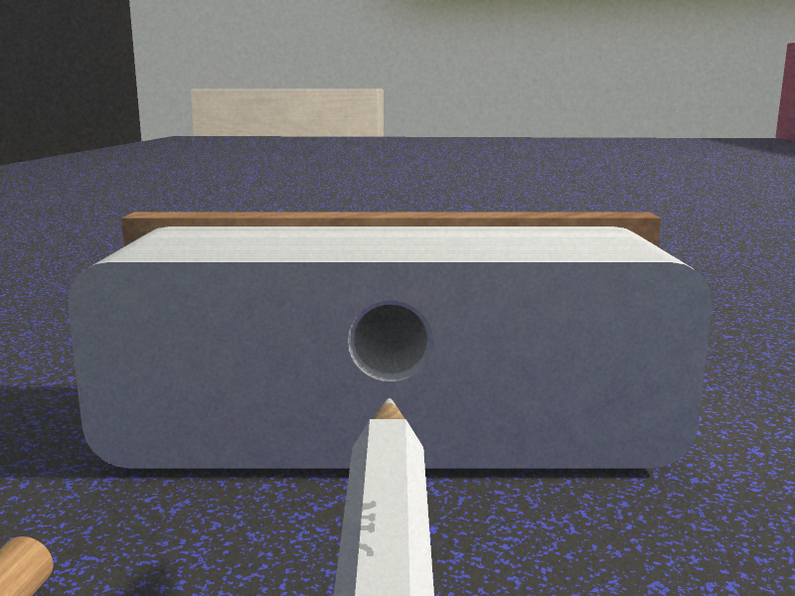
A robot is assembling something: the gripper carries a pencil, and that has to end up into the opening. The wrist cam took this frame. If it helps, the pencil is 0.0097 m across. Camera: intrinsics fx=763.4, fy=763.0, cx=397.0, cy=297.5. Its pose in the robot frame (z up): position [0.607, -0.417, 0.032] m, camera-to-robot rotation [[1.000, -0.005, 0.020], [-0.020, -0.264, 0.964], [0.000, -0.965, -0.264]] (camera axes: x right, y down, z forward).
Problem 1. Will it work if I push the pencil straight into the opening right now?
Yes. It's lined up and straight, so guide it straight in.

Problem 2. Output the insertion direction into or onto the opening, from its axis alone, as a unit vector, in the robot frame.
[0.02, 1.00, 0.00]

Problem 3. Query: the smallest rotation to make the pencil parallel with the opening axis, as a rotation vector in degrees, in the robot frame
[0, 0, 0]
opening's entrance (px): [390, 341]
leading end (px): [389, 401]
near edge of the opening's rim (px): [391, 306]
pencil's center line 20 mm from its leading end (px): [387, 460]
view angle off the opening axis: 19 deg
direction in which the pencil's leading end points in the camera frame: [0.00, -0.26, 0.97]
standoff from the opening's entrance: 27.7 mm
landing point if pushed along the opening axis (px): [390, 344]
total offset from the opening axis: 0.5 mm
